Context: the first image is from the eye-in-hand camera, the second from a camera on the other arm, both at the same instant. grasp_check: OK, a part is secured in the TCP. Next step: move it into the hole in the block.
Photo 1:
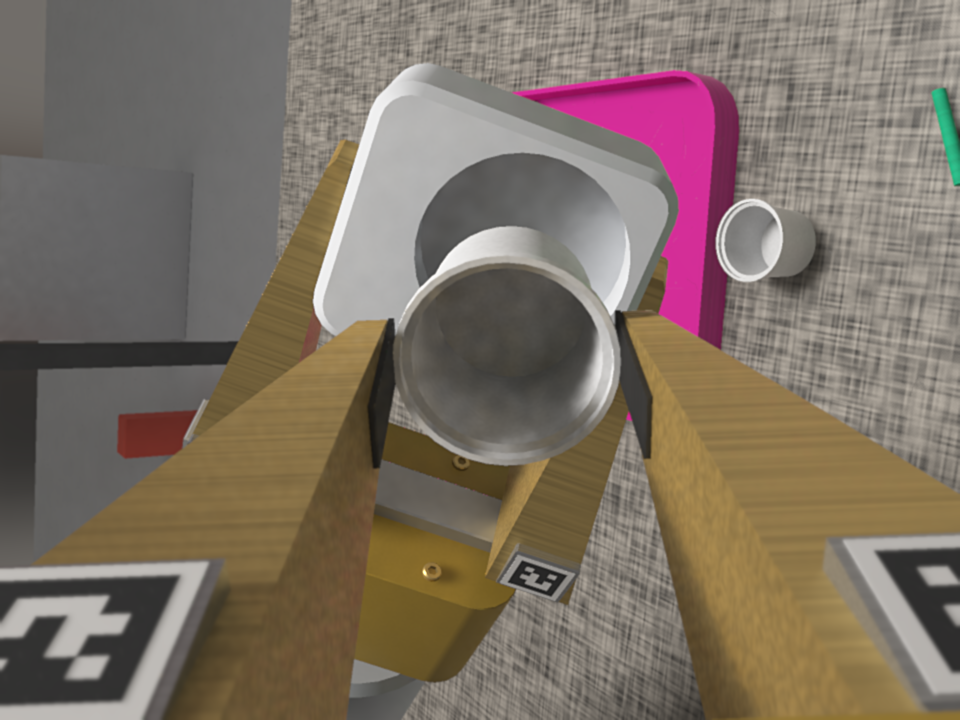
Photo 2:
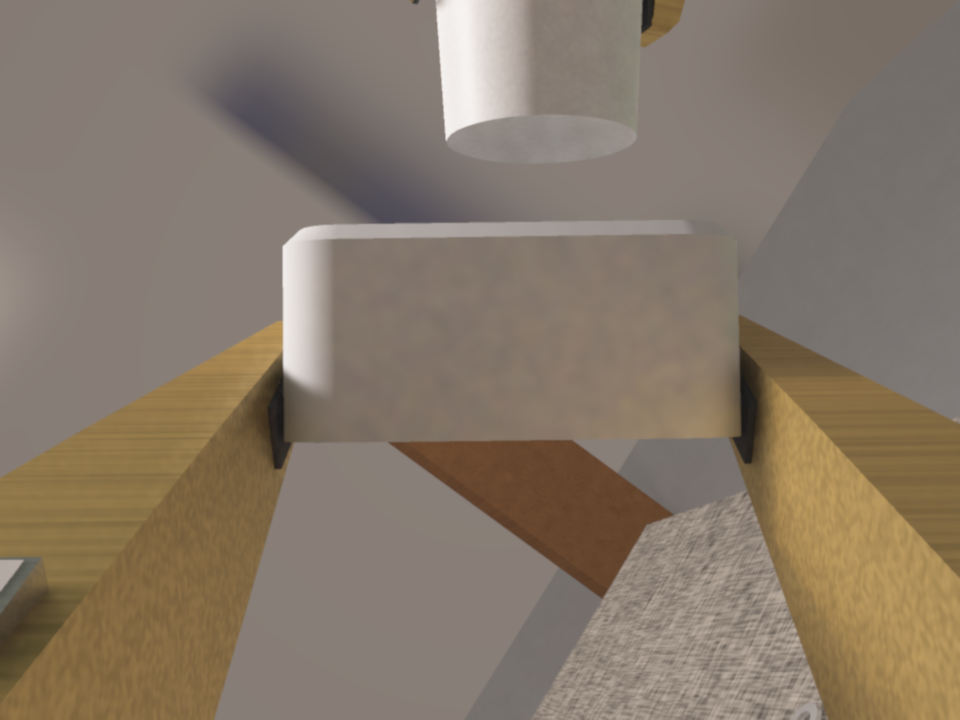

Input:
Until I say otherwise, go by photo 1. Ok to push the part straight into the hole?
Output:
Yes. It's lined up and straight, so guide it straight in.
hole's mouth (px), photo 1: [521, 260]
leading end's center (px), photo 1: [511, 305]
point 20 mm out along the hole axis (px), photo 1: [519, 297]
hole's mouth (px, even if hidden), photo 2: [543, 252]
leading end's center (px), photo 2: [541, 141]
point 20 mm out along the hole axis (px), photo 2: [541, 118]
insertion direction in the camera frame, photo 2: [0.01, 1.00, -0.04]
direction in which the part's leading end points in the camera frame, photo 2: [0.01, 1.00, -0.04]
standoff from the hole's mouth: 15.7 mm
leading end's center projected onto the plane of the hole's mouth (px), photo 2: [542, 248]
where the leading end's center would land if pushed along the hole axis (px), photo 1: [514, 276]
